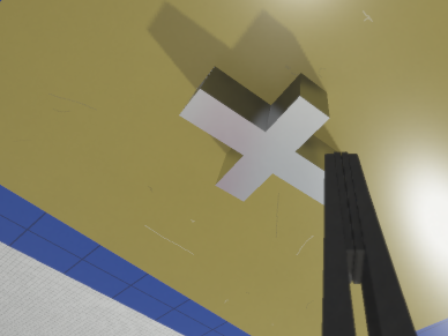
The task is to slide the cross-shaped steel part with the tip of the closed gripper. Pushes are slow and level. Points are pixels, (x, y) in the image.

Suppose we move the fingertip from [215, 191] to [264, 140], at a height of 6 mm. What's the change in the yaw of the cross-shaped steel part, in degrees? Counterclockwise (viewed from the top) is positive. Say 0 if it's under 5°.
0
